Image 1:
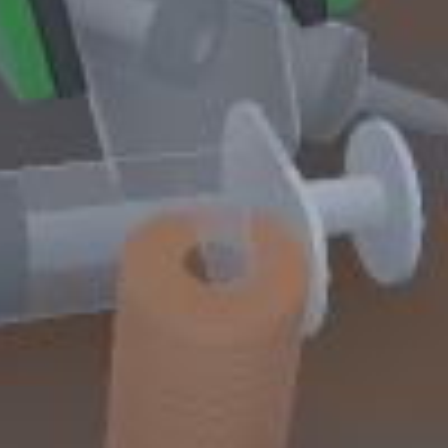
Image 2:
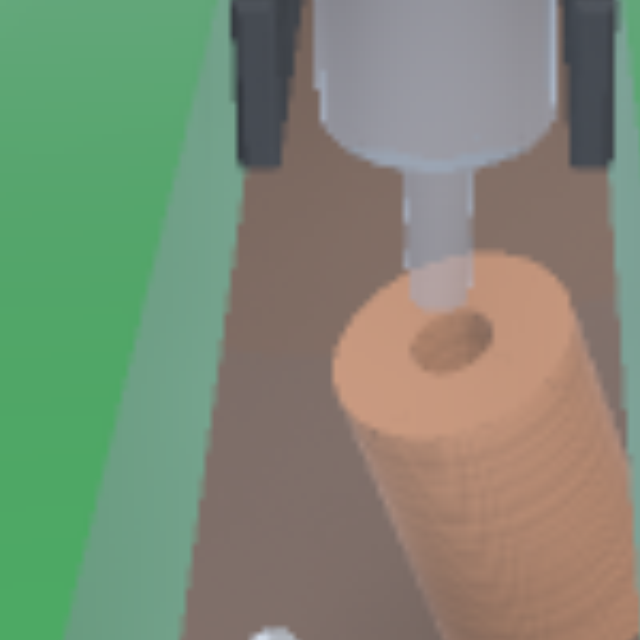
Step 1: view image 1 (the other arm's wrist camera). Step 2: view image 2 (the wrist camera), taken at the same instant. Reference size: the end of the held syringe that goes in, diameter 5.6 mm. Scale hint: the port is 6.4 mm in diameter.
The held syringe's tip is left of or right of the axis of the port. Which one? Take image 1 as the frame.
Right
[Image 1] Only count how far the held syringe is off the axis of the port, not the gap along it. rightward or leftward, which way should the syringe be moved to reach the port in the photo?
leftward
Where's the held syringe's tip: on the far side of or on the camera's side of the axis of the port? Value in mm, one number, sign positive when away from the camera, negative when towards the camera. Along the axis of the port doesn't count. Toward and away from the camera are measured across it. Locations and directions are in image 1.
-3.2
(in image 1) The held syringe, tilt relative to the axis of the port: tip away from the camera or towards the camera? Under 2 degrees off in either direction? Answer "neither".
Away
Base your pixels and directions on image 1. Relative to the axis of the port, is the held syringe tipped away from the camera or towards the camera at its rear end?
Towards
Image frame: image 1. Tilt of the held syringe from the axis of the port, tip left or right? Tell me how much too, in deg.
Right, 13 degrees
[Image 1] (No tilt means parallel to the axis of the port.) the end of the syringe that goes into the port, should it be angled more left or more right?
left
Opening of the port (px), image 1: [215, 263]
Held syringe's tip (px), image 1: [232, 272]
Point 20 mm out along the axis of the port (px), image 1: [235, 86]
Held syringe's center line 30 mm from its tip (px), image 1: [177, 23]
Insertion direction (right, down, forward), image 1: [-0.11, 0.90, 0.43]
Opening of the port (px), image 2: [452, 341]
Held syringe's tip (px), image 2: [439, 293]
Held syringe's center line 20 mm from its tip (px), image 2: [436, 67]
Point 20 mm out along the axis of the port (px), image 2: [372, 137]
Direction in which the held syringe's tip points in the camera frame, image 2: [0.01, 0.91, 0.41]
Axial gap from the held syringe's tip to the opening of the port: 1.7 mm
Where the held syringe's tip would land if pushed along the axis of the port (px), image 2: [445, 309]
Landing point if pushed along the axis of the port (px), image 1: [230, 286]
